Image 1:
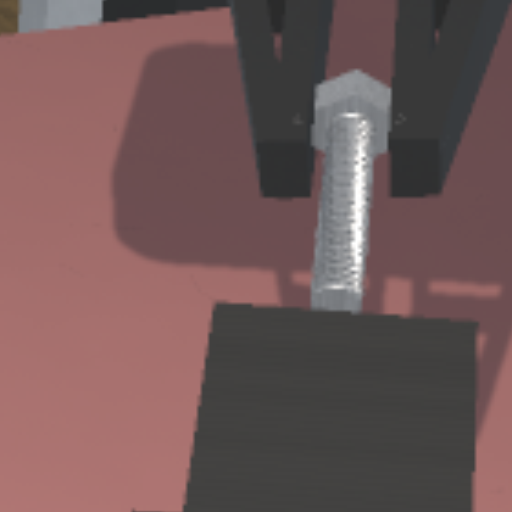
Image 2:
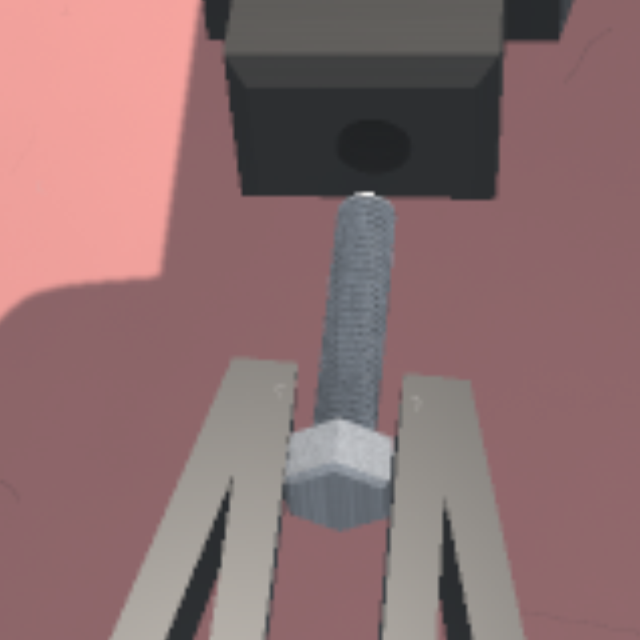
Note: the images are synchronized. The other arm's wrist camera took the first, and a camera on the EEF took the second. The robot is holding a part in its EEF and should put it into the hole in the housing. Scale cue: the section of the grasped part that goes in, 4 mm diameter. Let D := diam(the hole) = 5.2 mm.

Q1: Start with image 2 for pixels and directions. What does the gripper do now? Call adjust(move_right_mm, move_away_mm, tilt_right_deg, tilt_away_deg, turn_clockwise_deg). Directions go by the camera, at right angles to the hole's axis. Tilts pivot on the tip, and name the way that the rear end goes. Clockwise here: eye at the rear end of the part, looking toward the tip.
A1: adjust(0.0, 0.0, 0, 0, 0)
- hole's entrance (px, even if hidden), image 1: (330, 364)
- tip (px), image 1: (335, 305)
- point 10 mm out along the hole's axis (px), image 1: (339, 268)
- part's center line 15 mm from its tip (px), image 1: (348, 171)
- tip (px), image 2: (366, 212)
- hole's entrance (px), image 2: (373, 147)
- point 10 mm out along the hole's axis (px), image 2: (362, 256)
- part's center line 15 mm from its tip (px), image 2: (348, 390)
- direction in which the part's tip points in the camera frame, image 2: [0.12, -0.81, 0.57]
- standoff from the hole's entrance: 6.1 mm
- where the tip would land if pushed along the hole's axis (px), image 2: (373, 147)
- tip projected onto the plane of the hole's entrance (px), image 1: (330, 364)
